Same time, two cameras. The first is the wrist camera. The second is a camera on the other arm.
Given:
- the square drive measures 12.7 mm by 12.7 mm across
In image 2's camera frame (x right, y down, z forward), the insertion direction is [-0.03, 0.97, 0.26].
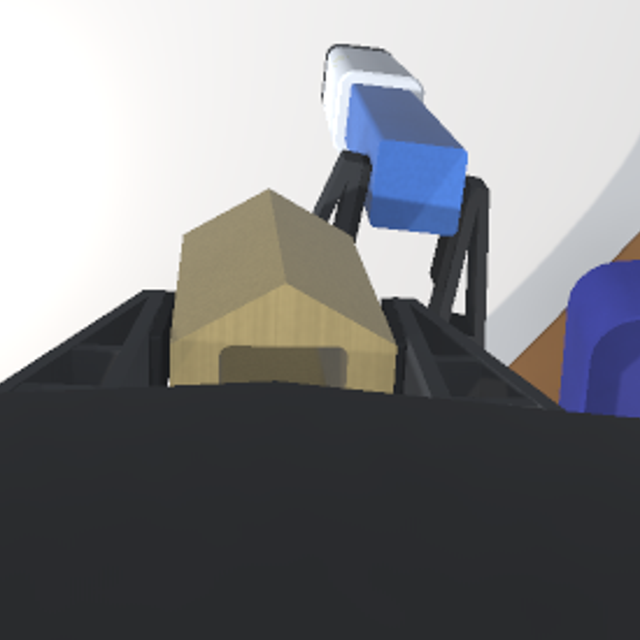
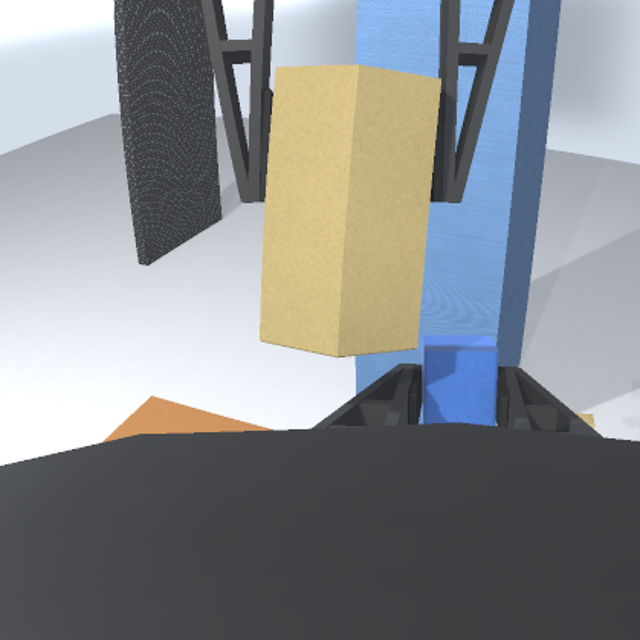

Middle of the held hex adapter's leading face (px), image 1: (266, 280)
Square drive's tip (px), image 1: (418, 188)
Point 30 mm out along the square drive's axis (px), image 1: (450, 245)
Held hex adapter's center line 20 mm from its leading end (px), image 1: (273, 334)
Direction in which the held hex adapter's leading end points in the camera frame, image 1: [-0.04, -0.34, 0.94]
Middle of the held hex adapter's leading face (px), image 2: (339, 334)
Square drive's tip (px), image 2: (459, 342)
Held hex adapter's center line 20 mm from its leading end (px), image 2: (347, 204)
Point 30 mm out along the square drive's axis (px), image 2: (463, 172)
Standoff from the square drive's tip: 4.5 mm
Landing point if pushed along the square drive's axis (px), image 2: (339, 363)
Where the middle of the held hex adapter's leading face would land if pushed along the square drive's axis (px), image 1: (267, 271)
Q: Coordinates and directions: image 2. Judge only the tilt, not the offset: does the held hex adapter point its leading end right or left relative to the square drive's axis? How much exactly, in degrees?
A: 4 degrees left
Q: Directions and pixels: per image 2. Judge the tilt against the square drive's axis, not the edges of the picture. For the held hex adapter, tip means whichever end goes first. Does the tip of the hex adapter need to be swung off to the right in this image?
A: Yes.
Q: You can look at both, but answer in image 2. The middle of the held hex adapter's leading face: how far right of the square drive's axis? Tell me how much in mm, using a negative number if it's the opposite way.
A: -19.9
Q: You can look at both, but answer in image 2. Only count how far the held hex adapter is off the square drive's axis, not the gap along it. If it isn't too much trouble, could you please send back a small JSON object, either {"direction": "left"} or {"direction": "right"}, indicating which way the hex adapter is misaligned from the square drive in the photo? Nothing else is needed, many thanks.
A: {"direction": "left"}
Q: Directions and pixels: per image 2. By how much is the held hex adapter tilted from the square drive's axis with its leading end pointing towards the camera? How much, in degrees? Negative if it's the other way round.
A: -1
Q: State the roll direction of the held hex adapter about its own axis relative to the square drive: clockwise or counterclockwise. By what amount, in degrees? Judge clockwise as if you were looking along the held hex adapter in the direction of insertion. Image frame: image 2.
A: 4 degrees counterclockwise
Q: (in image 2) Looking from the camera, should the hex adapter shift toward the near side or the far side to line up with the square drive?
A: Far side
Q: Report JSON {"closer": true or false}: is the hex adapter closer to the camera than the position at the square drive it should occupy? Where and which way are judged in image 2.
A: {"closer": true}
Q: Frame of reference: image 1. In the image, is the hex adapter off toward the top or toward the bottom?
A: Bottom
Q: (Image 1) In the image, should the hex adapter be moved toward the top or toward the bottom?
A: Top
